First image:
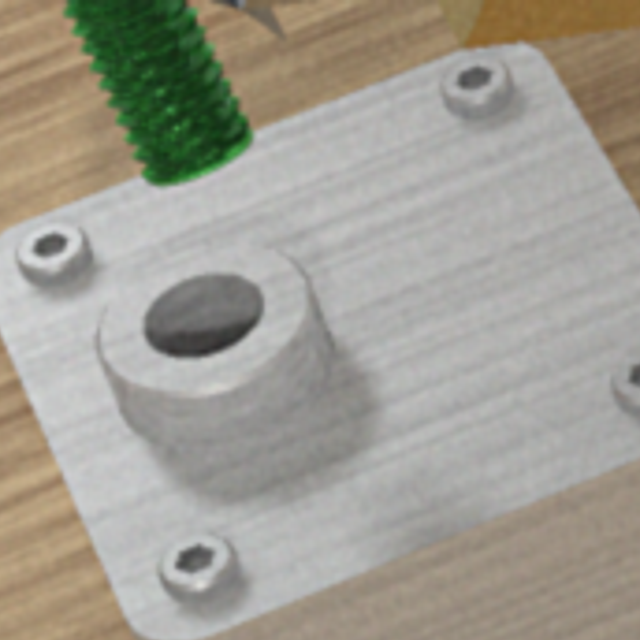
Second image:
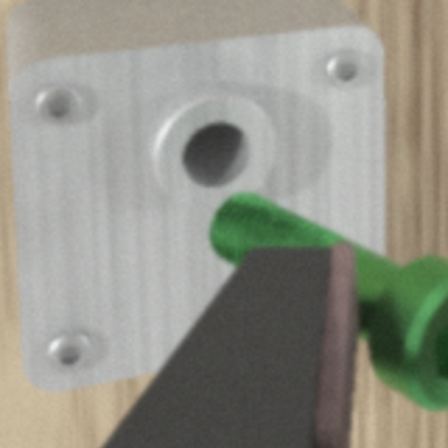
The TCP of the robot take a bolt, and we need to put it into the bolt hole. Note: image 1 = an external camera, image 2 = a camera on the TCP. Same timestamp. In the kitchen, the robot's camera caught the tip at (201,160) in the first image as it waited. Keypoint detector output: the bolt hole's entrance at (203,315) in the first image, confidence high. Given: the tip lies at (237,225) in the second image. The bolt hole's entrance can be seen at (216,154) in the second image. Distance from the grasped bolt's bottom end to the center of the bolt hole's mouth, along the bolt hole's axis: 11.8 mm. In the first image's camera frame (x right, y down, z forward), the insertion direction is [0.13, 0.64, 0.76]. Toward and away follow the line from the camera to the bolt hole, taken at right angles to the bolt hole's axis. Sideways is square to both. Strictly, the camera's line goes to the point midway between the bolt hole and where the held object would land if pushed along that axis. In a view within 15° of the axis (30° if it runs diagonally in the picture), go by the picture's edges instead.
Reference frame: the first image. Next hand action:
Swing the bolt's rear end 5° right and 22° towards the camera, pivoting on its tip. Move the bolt 4 mm left. Then push it straight in.
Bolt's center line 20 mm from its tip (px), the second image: (346,283)
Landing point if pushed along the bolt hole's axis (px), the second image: (218,182)
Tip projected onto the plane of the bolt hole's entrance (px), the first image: (252,294)
